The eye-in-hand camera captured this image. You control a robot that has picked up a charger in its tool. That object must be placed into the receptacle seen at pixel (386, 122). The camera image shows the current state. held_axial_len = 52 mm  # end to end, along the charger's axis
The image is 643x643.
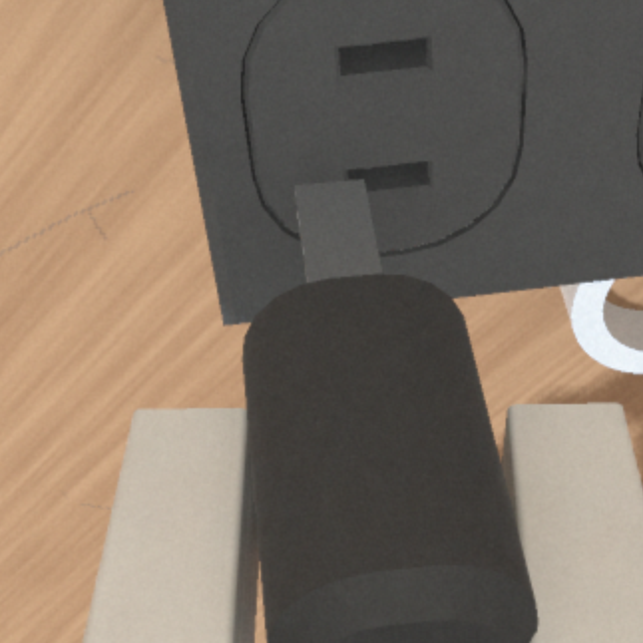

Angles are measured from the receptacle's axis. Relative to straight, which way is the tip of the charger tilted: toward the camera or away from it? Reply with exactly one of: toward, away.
away

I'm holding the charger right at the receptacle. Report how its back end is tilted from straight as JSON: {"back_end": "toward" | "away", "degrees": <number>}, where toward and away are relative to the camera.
{"back_end": "toward", "degrees": 2.9}

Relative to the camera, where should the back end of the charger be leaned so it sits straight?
Away from the camera

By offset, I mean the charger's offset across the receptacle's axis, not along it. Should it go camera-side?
Yes.

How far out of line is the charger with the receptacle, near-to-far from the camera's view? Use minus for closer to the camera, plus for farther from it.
+10.5 mm

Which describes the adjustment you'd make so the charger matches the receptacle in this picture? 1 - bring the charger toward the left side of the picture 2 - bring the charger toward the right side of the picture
2

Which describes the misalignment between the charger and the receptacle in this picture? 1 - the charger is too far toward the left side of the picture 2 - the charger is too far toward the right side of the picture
1

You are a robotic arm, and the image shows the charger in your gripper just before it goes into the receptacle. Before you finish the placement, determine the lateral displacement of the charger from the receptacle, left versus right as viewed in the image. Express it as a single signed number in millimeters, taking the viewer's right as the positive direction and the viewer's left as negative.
-6.9 mm

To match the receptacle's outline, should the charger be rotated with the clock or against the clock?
against

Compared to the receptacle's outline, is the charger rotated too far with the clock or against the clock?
with

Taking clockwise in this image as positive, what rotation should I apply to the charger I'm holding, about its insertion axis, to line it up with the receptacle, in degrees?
-1.8°
